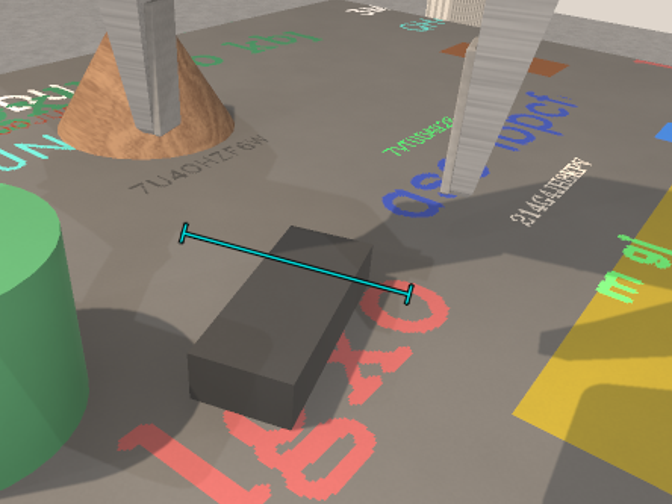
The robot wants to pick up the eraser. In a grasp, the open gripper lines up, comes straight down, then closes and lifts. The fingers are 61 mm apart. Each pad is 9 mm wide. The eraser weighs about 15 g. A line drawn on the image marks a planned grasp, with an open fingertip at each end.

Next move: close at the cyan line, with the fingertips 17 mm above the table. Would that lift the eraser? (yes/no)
no
